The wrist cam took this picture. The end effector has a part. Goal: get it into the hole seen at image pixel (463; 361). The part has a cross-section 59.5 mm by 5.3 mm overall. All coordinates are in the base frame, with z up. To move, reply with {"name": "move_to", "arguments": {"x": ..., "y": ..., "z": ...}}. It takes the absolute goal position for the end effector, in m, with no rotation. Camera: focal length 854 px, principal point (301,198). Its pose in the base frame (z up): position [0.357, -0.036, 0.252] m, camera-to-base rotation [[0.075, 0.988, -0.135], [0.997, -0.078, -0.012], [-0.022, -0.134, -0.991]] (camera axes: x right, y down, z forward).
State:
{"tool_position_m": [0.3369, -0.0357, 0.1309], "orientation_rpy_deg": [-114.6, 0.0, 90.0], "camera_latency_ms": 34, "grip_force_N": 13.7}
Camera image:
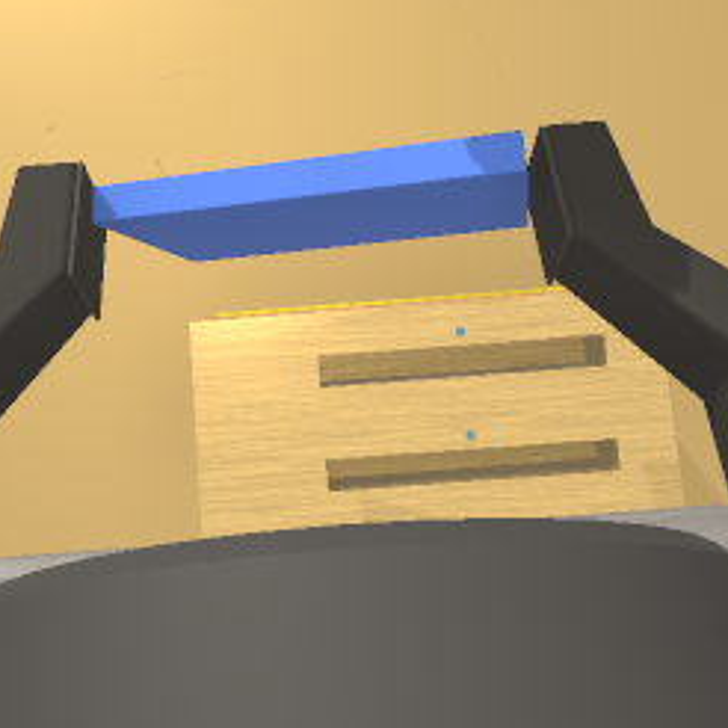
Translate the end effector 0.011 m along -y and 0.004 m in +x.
{"name": "move_to", "arguments": {"x": 0.3409, "y": -0.0467, "z": 0.1309}}
